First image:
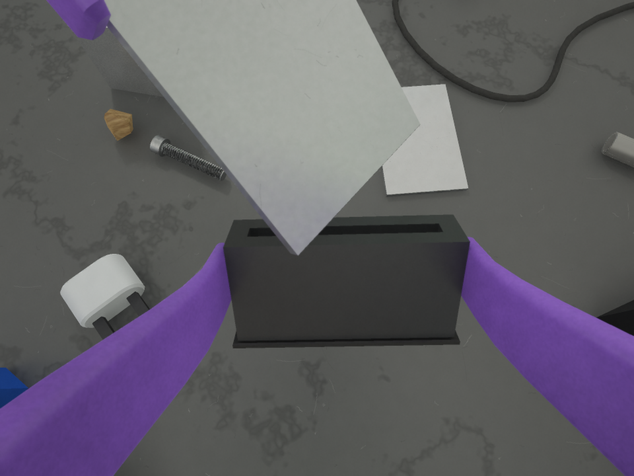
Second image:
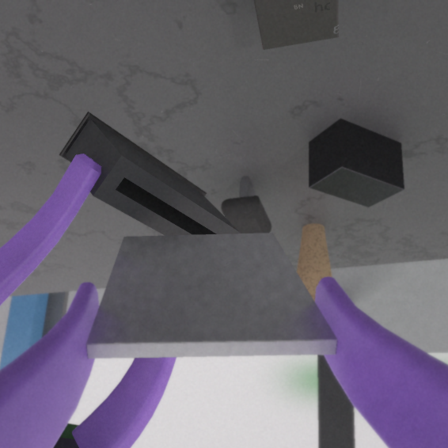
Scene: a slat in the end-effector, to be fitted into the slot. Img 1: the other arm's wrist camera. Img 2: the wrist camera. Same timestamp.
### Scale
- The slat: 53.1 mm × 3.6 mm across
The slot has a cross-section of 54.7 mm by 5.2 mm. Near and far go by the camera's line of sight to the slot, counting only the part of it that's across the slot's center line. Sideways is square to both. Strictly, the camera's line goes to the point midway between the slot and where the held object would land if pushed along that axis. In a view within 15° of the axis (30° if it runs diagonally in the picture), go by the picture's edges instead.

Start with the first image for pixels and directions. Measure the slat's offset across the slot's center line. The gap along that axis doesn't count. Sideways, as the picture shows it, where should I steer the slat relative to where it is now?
Further left

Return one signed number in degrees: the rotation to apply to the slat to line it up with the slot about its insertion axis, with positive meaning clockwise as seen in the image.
40

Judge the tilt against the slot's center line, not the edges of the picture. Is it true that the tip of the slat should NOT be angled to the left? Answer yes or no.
no

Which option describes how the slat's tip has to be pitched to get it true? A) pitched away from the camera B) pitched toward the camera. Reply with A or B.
B

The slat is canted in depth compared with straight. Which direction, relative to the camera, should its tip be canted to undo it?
Toward the camera

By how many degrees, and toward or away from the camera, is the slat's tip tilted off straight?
5 degrees, away from the camera.
